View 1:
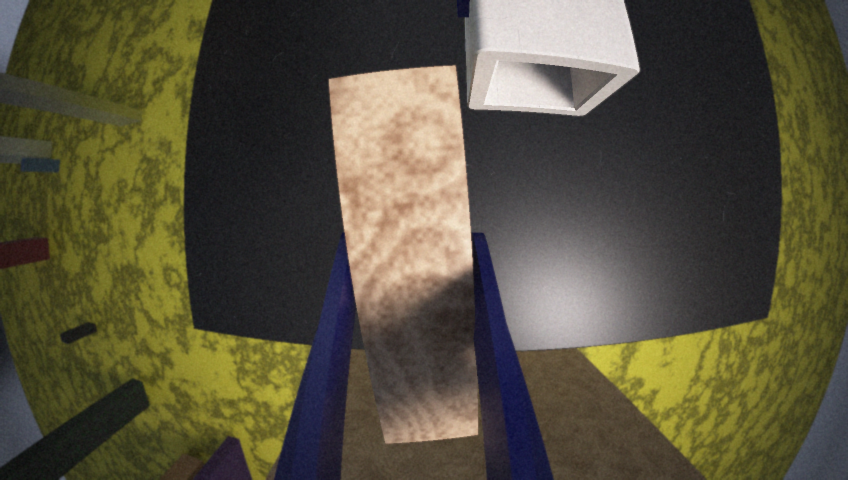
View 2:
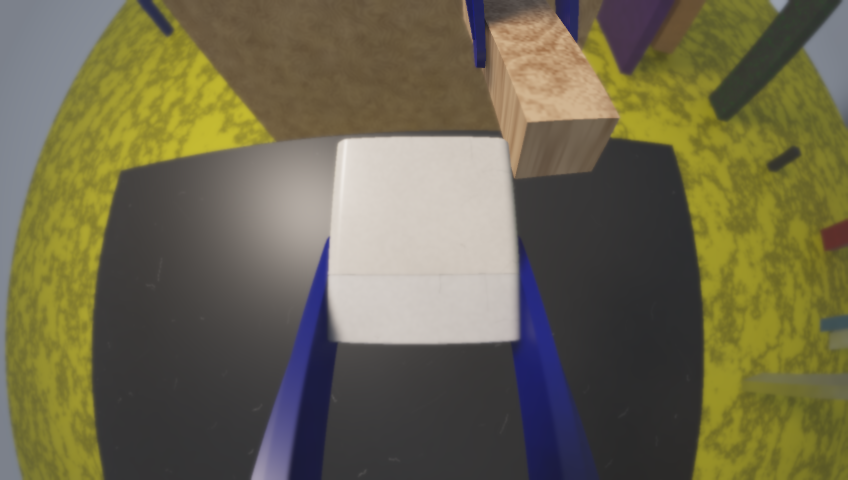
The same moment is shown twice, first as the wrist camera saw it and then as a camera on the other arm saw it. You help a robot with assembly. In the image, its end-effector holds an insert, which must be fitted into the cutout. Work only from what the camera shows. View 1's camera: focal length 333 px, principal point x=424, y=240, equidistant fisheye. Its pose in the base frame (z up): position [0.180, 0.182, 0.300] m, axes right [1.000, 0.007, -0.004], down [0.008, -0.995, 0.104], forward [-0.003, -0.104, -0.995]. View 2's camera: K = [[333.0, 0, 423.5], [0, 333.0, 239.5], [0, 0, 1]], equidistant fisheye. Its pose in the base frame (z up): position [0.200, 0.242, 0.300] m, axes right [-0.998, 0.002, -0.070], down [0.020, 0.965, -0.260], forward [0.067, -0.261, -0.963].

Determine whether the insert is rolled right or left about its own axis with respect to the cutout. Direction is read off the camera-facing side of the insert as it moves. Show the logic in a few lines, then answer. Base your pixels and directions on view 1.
Across its tip, its midline runs from x=341, y=92 to x=448, y=81
Matched to the cutout, that would run from x=342, y=93 to x=448, y=79
So it's rolled about 6° right
=> right
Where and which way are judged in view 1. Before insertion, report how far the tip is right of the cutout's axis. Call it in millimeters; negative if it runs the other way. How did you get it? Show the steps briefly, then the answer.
Tip at x=394, y=85, cutout at x=544, y=89
Gap along the axis ≈ 2.9 mm
Pushed straight in, it lands at x=395, y=72
Its miss has a component of 150.0 px left
Scale that way ≈ 4.91 px/mm
Offset = 150.0 / 4.91 = 30.5 mm
=> -30.5
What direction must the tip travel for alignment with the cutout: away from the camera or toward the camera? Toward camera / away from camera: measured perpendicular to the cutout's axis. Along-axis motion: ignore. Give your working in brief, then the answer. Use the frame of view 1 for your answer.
View 1: tip at x=394, y=85, cutout at x=544, y=89
View 2: tip at x=564, y=149, cutout at x=423, y=171
Let g be the gap along the axis, d the offset away from view 1's camera, and s the offset to the right in view 1
s ≈ -30.6 mm
In view 1 it looks -3.5 mm out along the axis: 0.92 g + 0.37 d + 0.08 s = -3.5
In view 2 it looks 5.6 mm out along the axis: 0.91 g - 0.41 d + 0.03 s = 5.6
Solving: g = 2.8 mm, d = -9.7 mm
=> away
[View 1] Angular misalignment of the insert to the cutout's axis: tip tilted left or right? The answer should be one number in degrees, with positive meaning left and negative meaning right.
+4
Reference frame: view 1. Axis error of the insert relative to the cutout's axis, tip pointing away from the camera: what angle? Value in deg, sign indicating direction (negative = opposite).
-10
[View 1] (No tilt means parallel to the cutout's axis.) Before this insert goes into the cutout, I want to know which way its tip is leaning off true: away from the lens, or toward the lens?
Toward the lens
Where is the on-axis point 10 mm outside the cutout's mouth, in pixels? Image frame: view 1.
x=546, y=132
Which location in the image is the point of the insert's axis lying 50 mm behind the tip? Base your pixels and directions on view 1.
x=419, y=327
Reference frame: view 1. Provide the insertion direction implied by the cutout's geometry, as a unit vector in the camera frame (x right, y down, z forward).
[0.01, -1.00, -0.06]
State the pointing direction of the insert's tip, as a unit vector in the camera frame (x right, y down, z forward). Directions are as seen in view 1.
[-0.09, -0.97, -0.22]
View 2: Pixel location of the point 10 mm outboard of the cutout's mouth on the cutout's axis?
x=423, y=133
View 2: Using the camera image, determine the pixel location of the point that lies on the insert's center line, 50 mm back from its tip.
x=509, y=26
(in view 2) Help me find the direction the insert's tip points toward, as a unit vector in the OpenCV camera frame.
[0.09, 0.92, -0.37]
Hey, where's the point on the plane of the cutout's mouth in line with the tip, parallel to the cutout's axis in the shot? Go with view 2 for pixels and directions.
x=566, y=161
